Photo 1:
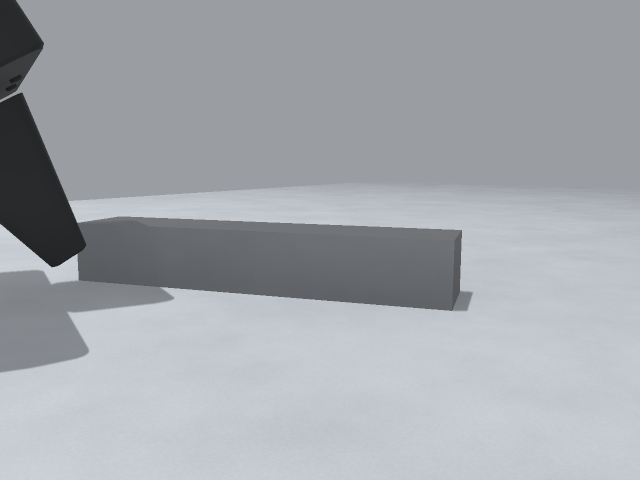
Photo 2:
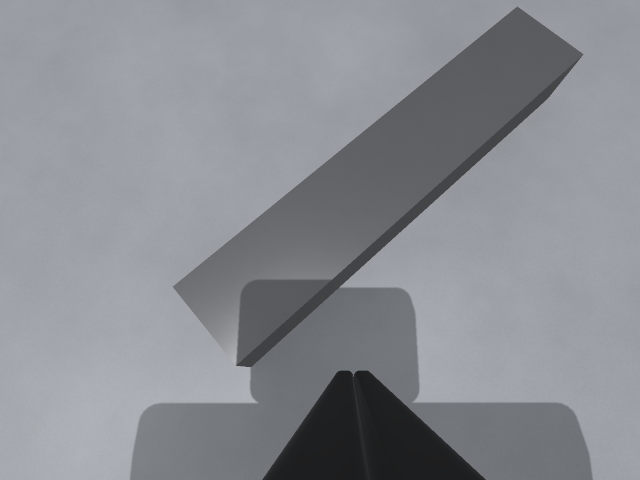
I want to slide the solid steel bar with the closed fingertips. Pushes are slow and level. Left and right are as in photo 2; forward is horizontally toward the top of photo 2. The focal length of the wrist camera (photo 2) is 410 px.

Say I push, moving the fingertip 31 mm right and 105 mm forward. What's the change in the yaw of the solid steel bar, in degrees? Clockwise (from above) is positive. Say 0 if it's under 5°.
0

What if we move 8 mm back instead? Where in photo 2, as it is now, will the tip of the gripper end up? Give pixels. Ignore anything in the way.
(353, 415)
